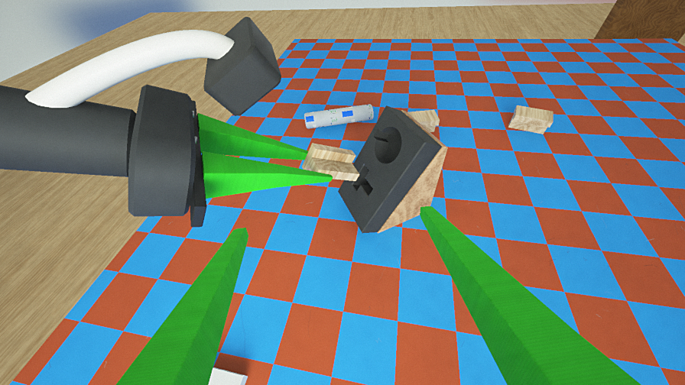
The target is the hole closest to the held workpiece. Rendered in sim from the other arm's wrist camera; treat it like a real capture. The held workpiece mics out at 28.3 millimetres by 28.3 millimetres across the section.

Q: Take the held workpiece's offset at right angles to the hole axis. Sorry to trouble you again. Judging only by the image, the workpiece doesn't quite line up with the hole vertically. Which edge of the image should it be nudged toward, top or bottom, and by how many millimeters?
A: Bottom, 14 mm
